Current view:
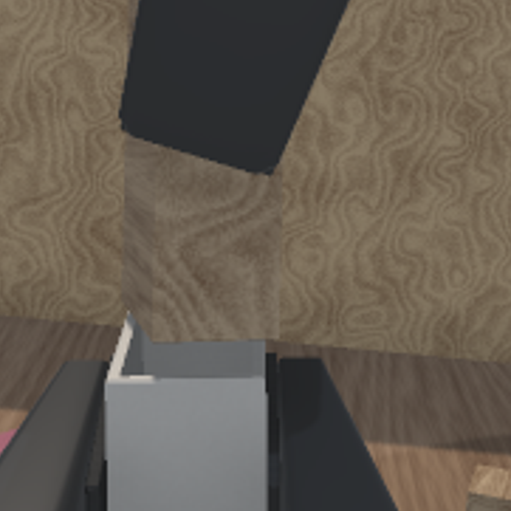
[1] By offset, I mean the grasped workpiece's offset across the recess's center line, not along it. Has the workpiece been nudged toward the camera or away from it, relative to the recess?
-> Toward it
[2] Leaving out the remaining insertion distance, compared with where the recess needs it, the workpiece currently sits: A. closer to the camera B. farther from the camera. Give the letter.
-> A
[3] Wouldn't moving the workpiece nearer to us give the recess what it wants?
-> No
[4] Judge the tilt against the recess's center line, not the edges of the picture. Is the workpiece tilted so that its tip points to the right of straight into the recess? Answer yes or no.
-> no
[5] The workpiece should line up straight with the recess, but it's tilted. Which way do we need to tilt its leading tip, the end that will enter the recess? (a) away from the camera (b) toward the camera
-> a
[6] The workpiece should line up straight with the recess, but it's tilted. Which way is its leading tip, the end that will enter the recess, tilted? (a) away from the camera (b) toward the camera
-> b
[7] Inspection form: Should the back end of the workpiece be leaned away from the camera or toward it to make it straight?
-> The back end should be leaned 8° toward the camera.
